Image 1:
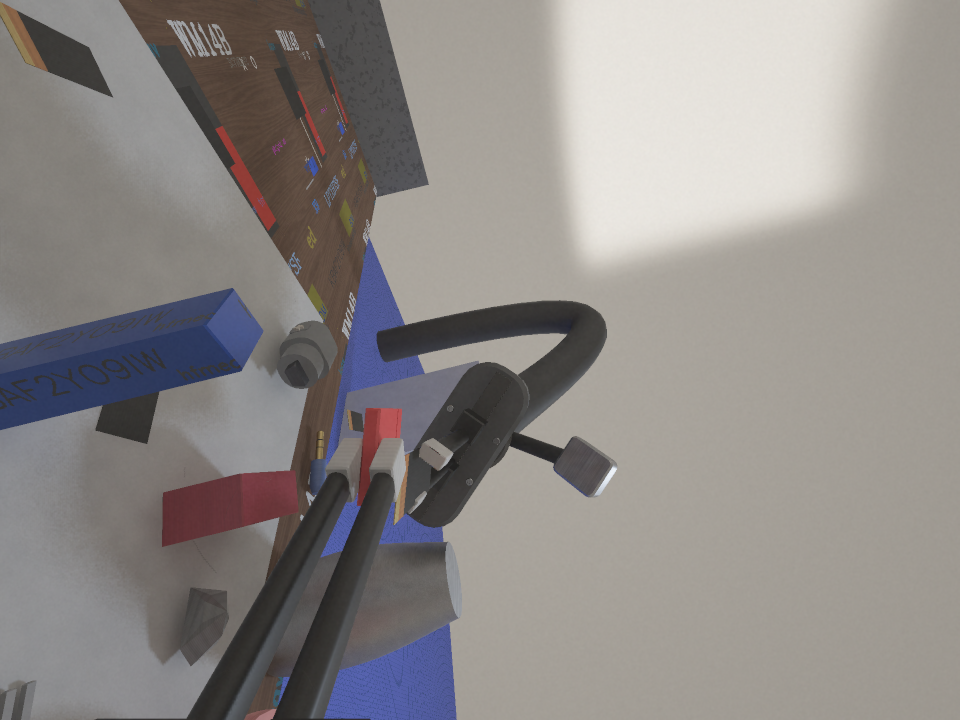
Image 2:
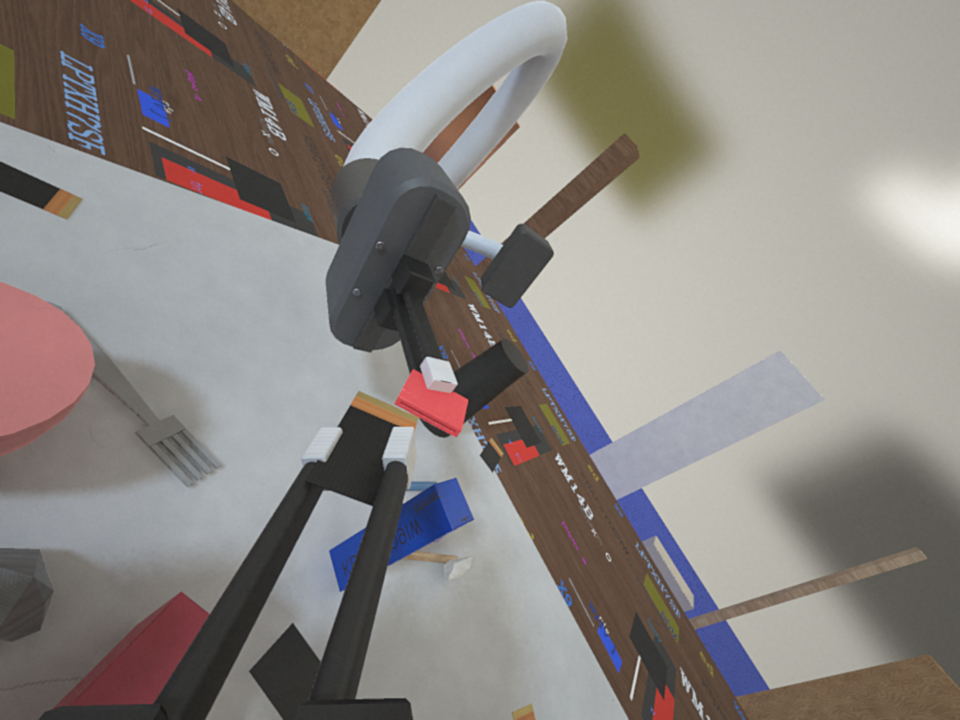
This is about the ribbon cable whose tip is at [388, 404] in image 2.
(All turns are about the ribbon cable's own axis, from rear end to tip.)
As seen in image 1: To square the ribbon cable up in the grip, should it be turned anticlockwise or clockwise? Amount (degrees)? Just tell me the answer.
Clockwise, 29°
